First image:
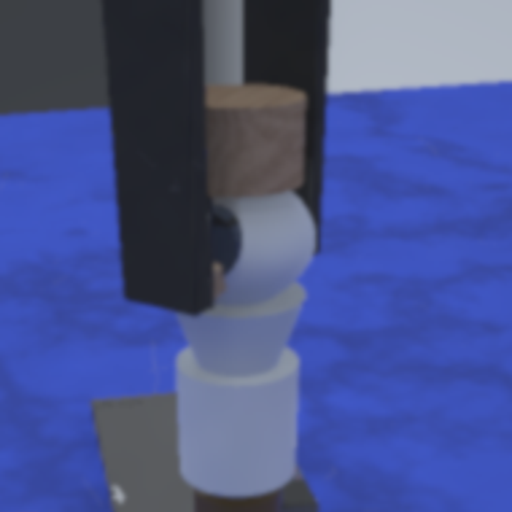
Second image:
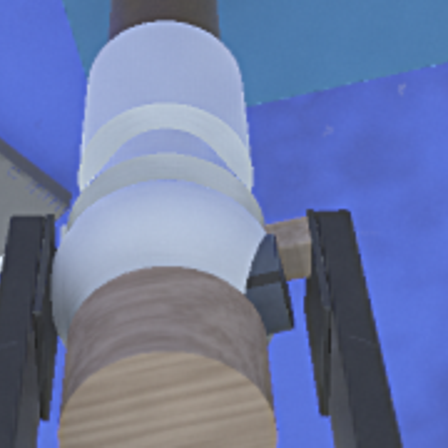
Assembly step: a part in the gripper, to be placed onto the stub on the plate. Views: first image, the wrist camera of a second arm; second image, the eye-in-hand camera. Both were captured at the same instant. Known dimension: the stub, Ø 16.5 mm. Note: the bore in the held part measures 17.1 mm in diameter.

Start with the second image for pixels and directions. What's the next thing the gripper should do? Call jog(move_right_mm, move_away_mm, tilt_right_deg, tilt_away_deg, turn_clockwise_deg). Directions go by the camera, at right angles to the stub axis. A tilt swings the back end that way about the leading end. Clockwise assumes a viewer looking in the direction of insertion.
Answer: jog(-0.1, 0.1, 0, 0, 0)
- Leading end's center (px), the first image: (237, 468)
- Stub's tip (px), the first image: (237, 478)
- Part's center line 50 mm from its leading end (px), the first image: (237, 182)
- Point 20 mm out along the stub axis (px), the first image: (237, 378)
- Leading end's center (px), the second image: (165, 89)
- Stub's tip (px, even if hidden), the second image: (164, 81)
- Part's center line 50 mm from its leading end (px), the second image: (166, 346)
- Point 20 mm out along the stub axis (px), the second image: (164, 164)
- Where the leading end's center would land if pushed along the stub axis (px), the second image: (165, 80)
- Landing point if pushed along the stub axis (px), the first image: (237, 479)
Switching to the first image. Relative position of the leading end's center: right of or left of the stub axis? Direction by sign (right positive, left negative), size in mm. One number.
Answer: 0.0
